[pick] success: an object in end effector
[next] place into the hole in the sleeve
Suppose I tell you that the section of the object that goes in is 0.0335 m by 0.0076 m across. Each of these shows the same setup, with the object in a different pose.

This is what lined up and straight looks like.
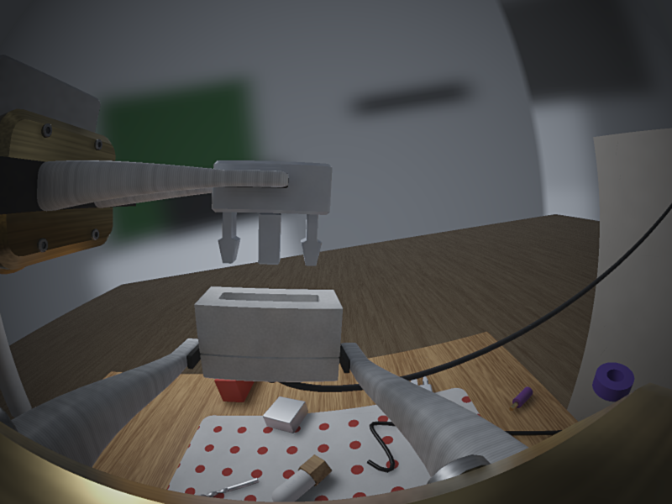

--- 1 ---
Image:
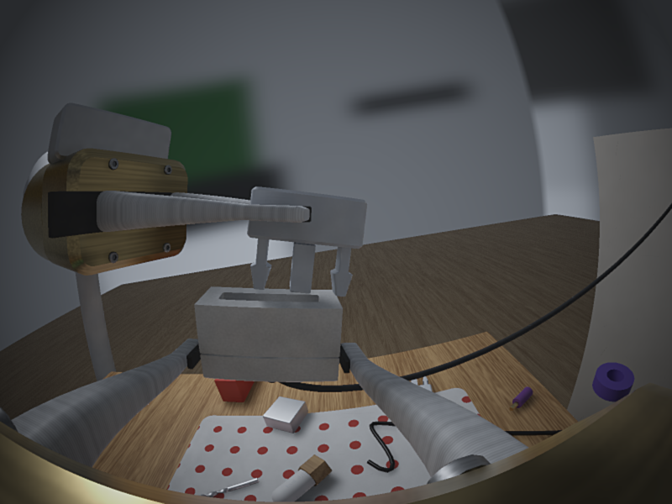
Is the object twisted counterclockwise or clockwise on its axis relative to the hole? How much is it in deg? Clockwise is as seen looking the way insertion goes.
Counterclockwise, 1.2°
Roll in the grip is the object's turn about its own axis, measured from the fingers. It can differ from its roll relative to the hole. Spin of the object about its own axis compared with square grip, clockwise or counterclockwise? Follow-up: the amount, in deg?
Counterclockwise, 23.9°
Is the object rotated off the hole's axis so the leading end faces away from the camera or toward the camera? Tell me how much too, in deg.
Toward, 3.5°
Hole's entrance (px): (269, 297)
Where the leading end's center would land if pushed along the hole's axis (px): (299, 298)

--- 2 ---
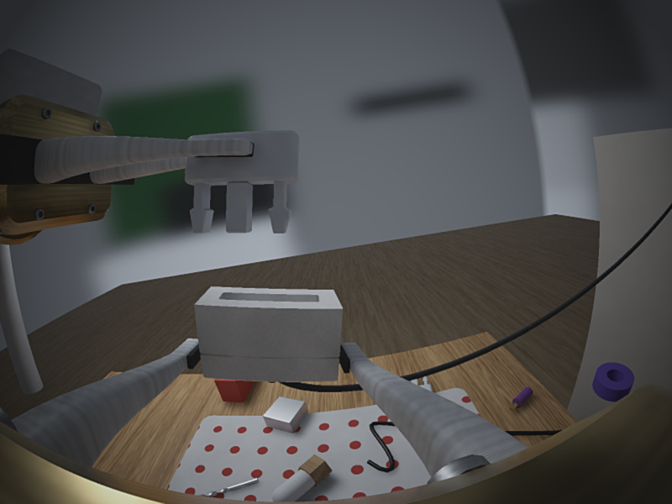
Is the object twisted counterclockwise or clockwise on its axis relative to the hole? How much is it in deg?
Clockwise, 5.4°
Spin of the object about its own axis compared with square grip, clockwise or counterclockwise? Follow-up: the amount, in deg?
Clockwise, 0.6°
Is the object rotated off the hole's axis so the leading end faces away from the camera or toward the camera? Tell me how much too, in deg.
Toward, 3.2°
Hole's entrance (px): (269, 297)
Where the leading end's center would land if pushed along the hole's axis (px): (240, 296)

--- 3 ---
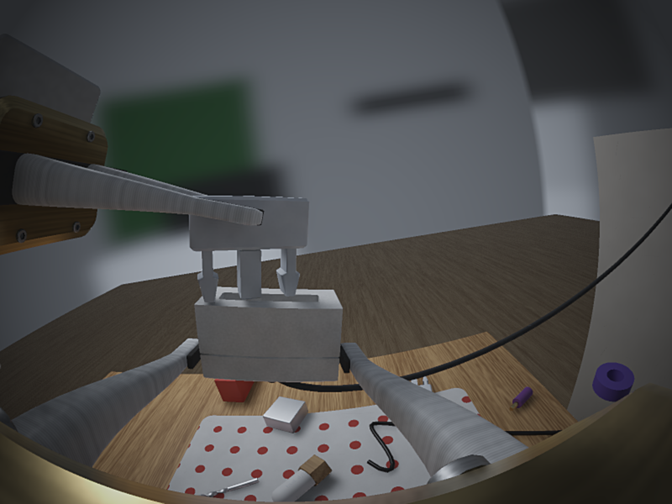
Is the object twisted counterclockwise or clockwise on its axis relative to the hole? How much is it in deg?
Counterclockwise, 18.5°
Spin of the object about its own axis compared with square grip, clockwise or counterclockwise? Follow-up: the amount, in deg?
Counterclockwise, 18.5°
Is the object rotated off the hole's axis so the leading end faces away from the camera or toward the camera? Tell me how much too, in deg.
Away, 2.2°
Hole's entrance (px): (269, 297)
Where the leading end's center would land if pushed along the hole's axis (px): (249, 298)
